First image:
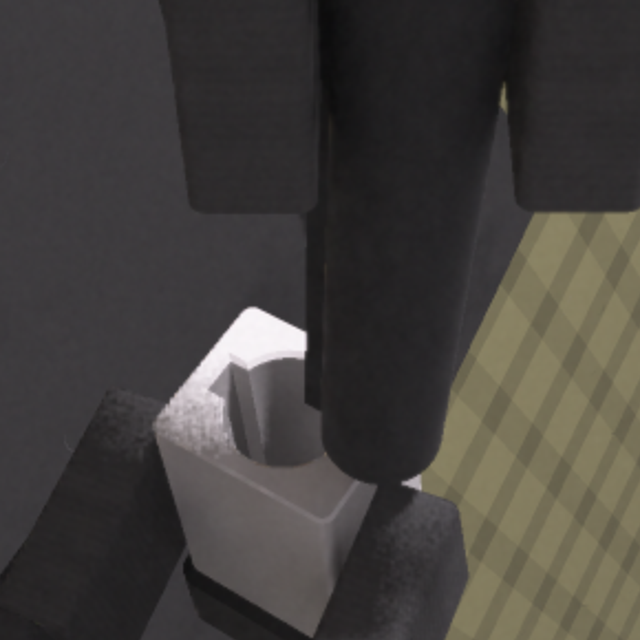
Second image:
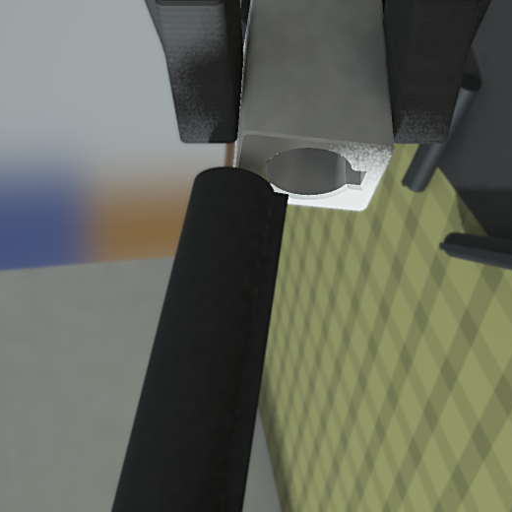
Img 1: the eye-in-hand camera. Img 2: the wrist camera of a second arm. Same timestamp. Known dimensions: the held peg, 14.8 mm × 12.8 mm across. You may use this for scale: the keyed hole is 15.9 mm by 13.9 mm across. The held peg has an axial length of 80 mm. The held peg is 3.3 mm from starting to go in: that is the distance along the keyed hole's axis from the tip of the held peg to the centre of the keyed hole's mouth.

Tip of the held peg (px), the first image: (381, 429)
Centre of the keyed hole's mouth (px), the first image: (285, 408)
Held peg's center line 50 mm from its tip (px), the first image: (411, 126)
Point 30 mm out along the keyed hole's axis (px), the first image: (257, 236)
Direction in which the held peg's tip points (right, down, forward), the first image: [-0.04, 0.58, 0.82]
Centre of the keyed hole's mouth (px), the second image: (308, 175)
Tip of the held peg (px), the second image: (234, 190)
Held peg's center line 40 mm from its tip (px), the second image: (177, 468)
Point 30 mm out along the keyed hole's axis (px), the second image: (307, 365)
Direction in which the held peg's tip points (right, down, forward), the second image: [0.12, -0.80, 0.59]
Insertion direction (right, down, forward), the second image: [0.02, -0.81, 0.58]
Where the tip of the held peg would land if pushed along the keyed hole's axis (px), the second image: (235, 172)
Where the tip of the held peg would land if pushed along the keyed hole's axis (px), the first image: (382, 445)

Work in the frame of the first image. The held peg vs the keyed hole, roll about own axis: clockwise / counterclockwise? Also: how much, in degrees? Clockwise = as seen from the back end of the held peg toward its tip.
Counterclockwise, 1.2°

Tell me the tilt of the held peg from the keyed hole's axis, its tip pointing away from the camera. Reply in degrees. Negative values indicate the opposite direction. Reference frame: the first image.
4.0

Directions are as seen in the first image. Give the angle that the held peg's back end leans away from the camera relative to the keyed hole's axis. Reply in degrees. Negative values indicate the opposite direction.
-4.0

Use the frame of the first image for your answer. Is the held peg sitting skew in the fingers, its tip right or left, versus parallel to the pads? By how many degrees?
Left, 2.5°

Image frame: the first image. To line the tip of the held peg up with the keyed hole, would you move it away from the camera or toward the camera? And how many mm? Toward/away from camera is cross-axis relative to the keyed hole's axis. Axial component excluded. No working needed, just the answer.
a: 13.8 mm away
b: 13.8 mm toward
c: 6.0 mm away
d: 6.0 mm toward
c

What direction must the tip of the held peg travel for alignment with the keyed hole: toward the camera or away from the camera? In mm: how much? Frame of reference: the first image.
Away, 6.0 mm

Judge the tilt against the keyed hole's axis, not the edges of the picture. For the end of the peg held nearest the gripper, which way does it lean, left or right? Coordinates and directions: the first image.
right

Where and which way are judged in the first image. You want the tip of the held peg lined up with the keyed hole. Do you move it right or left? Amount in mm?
Left, 9.9 mm

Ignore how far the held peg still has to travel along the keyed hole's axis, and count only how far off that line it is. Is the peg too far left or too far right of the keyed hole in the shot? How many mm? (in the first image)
Right, 9.9 mm
